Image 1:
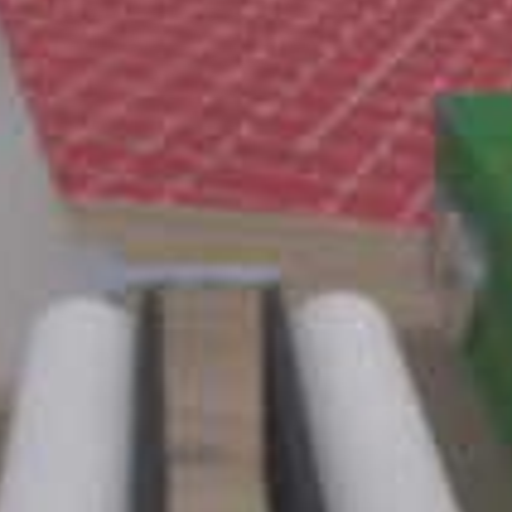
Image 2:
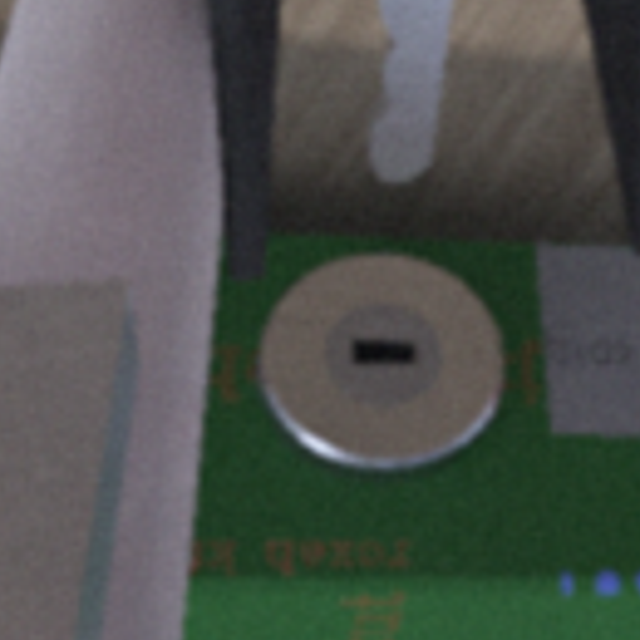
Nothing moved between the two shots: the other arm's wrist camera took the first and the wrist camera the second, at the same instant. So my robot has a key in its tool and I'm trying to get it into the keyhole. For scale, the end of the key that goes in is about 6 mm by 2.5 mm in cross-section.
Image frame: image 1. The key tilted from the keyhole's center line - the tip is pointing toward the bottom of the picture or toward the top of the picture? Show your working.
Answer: Tip at (282, 280)
30 mm back along its center line: (111, 280)
If it were straight, that would be at (111, 290)
The difference has a component of 9.3 px toward the top of the picture
At about 5.8 px/mm, that's 9.3 / 5.8 = 1.6 mm
Its rear end leans asin(1.6 / 30) = 3° that way, so its tip points toward the bottom of the picture
Answer: Down
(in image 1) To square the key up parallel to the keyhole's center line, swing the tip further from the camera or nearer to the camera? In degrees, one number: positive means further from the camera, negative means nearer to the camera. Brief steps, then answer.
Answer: If it were straight, the key would be seen about 83° from end-on
It's seen about 77° from end-on
Its rear end leans 83 - 77 = 6° nearer to the camera, so its tip points further from the camera
Answer: -6
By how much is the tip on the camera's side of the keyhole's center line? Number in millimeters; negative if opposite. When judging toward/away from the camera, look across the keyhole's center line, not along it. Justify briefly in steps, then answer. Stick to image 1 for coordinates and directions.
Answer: Image 1: tip at (282, 280), keyhole at (451, 278)
Image 2: tip at (394, 171), keyhole at (384, 352)
Let g be the gap along the axis, d the offset away from image 1's camera, and s the offset downward in image 1
s ≈ -1.2 mm
In image 1 it looks 29.9 mm out along the axis: 0.97 g + 0.24 d = 29.9
In image 2 it looks -2.2 mm across the axis (right is positive): 0.78 d - 0.63 s = -2.2
Solving: g = 31.8 mm, d = -3.8 mm
Answer: 3.8
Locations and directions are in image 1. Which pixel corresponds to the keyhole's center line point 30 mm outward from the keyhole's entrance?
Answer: (289, 287)
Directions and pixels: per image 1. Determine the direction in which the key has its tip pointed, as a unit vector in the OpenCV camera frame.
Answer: [0.96, -0.02, 0.27]
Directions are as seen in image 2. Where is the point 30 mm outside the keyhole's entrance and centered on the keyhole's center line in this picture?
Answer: (421, 159)
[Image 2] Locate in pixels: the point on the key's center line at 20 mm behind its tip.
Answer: (409, 31)
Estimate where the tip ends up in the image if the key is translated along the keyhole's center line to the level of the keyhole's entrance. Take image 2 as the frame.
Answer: (356, 377)
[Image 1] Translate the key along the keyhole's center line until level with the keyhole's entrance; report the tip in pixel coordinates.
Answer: (455, 271)
